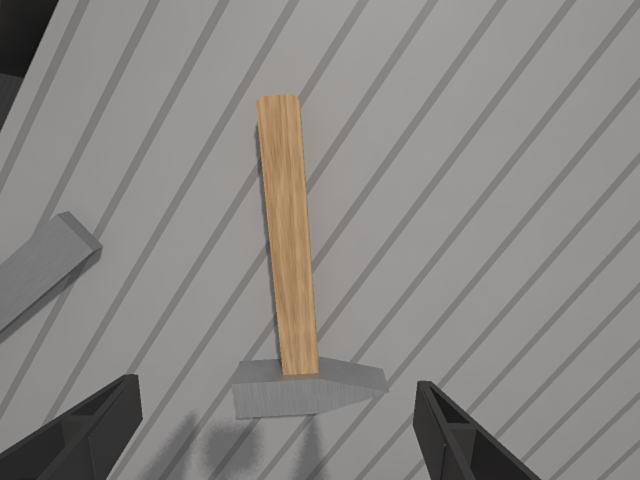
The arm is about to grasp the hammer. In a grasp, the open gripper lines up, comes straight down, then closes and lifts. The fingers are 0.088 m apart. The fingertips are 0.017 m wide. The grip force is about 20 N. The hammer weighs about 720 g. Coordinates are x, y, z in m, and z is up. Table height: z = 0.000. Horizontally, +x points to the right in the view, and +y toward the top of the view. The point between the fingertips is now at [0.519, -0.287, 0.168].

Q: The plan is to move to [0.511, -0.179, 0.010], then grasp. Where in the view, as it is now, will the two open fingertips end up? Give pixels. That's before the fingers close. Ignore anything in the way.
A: [219, 95] and [353, 99]

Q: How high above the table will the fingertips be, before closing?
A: 0.010 m

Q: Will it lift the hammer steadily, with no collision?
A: No
